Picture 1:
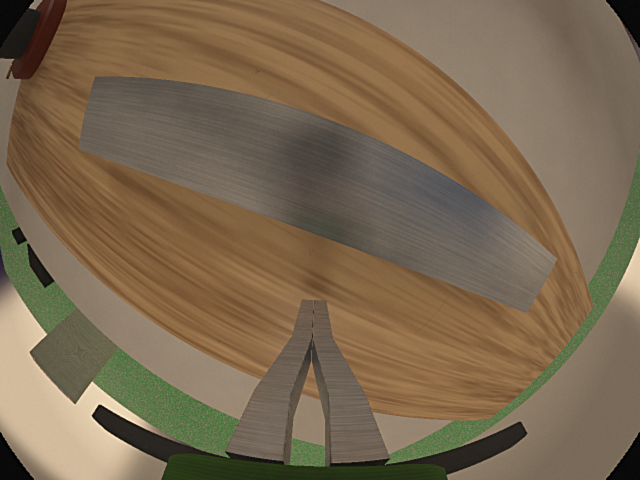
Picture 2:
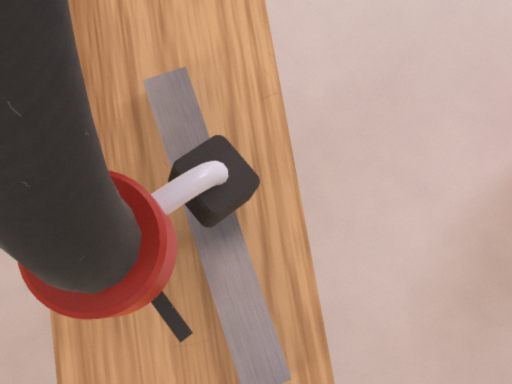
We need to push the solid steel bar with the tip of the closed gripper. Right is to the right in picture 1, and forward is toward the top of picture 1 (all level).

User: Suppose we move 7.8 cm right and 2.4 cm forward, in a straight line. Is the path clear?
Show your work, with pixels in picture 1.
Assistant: Path of the gripper's tip: (313, 312) to (477, 261)
Height above the table: 1.0 cm to 1.0 cm
After 5.0 cm, a finger hits the solid steel bar at (450, 283).
Answer: No

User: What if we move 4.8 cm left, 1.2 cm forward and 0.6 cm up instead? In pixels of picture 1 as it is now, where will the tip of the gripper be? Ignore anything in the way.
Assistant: (203, 291)
